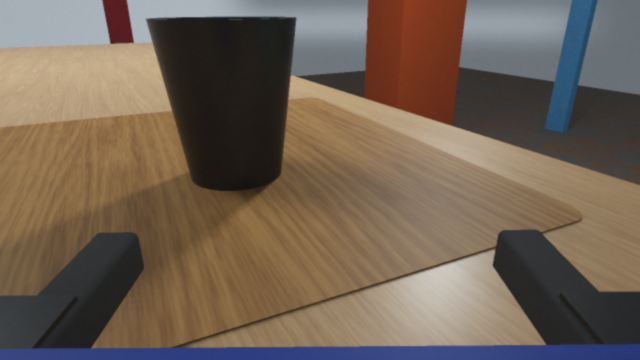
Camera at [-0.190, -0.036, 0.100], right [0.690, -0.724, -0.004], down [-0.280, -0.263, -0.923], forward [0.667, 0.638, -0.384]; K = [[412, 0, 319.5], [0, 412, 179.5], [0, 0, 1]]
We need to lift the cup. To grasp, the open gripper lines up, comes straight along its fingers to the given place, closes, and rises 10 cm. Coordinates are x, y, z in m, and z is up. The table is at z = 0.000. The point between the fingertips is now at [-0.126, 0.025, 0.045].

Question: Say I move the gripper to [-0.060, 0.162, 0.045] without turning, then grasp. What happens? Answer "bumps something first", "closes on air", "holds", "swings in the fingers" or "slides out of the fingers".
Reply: slides out of the fingers

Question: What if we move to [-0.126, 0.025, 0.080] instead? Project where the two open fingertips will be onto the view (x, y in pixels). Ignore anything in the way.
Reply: [116, 108] and [518, 106]

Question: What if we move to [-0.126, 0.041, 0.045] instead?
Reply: [118, 227] and [437, 225]
